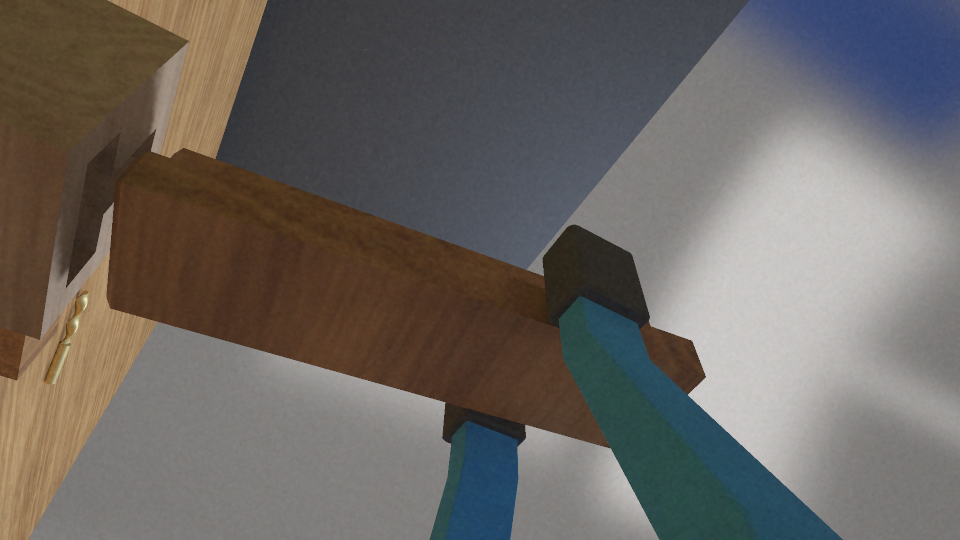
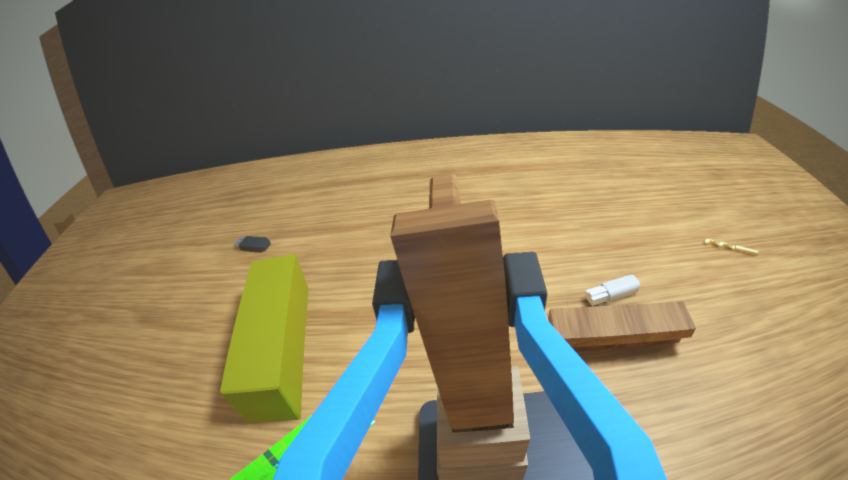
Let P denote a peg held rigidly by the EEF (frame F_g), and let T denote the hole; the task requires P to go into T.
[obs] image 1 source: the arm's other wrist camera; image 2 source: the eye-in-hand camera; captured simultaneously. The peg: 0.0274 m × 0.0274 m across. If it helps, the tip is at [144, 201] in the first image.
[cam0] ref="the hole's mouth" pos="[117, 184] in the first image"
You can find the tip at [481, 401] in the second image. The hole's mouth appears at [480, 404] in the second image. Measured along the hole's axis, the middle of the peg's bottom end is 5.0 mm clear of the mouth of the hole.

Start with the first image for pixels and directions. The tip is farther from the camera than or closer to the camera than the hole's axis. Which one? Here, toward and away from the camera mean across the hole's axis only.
closer
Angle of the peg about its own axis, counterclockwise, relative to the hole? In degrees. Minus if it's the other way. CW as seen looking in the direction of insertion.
-1.0
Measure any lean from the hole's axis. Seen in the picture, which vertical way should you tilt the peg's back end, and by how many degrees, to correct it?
Down, 4.5°
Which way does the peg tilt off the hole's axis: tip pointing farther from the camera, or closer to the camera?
farther
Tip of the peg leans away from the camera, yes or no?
Yes
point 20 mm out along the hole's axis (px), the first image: [231, 231]
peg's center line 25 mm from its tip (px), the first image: [285, 247]
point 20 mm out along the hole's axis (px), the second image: [481, 381]
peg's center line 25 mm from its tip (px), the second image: [475, 371]
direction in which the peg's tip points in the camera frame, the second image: [0.19, 0.80, 0.57]
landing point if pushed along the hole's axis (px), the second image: [481, 407]
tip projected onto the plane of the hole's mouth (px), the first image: [113, 188]
